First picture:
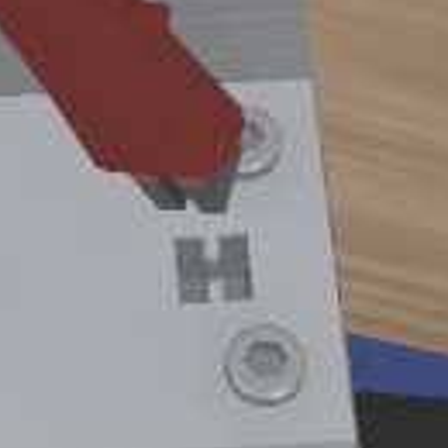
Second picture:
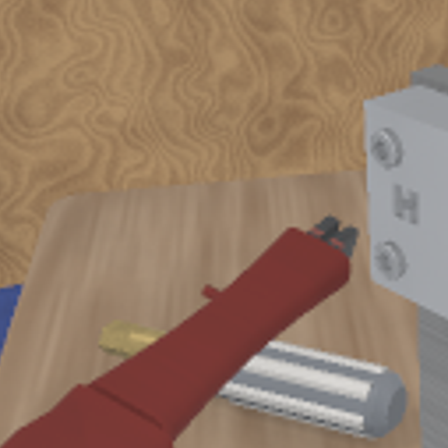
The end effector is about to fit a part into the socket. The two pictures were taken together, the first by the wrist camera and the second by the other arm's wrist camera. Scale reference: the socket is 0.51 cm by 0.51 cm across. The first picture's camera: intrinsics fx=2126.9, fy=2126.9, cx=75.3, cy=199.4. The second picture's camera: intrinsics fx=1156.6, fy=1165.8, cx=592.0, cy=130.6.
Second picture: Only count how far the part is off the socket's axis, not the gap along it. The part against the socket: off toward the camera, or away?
toward the camera
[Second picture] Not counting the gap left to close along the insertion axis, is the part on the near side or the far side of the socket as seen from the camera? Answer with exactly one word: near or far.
near
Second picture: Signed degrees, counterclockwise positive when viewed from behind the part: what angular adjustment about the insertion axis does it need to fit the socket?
+20
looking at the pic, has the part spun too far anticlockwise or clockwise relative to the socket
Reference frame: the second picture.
clockwise
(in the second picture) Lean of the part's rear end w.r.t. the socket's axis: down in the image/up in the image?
Down
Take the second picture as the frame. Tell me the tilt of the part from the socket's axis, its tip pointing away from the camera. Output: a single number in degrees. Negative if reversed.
18
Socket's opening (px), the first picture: (213, 269)
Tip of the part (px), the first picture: (201, 180)
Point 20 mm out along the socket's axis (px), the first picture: (221, 122)
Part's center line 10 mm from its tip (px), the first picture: (143, 106)
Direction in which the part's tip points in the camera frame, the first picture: [0.40, 0.44, 0.80]
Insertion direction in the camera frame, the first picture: [0.03, 0.48, 0.88]
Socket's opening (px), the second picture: (405, 204)
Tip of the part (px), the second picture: (340, 236)
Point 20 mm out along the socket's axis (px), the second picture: (287, 250)
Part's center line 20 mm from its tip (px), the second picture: (254, 309)
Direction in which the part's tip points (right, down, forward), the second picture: [0.32, -0.35, 0.88]
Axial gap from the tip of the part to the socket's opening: 12.2 mm
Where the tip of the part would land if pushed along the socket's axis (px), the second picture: (410, 208)
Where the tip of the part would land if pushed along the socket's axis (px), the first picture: (198, 266)
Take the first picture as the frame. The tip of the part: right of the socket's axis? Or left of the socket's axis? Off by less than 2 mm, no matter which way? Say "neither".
neither
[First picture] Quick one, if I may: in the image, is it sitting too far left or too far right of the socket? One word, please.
left
